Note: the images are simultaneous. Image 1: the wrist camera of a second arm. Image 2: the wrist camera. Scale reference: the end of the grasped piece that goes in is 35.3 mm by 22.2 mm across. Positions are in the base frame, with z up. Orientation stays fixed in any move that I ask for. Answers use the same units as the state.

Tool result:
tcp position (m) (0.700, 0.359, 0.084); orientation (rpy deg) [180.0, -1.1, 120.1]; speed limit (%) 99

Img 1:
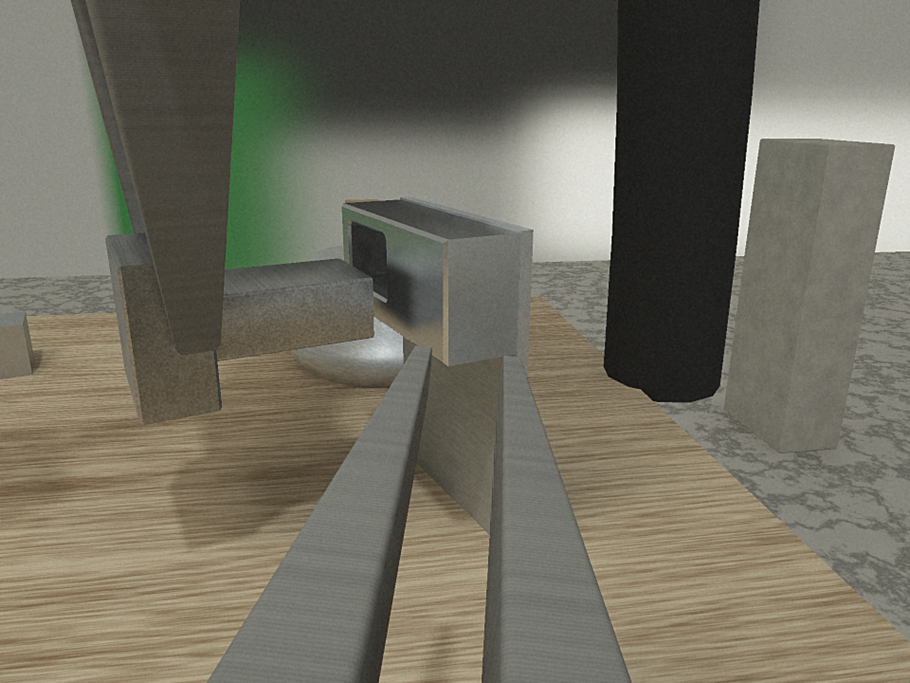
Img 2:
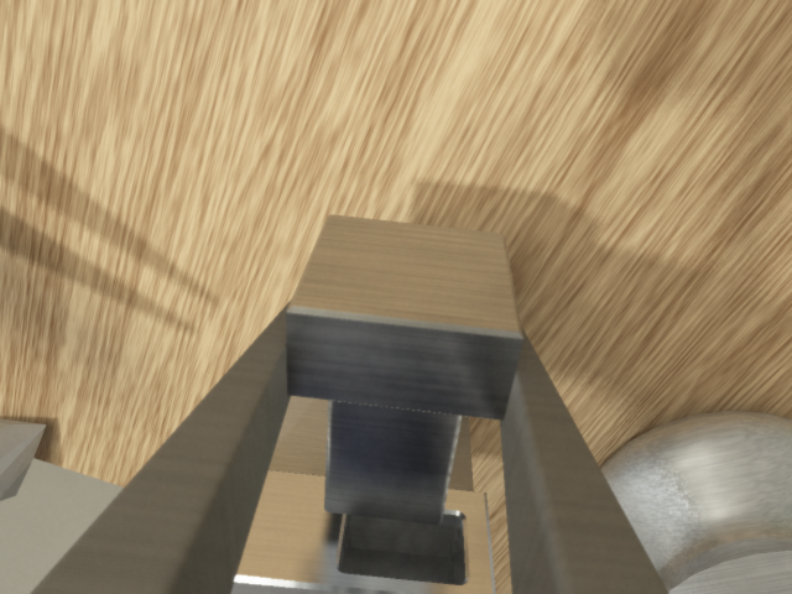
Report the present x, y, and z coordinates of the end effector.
(0.700, 0.359, 0.084)
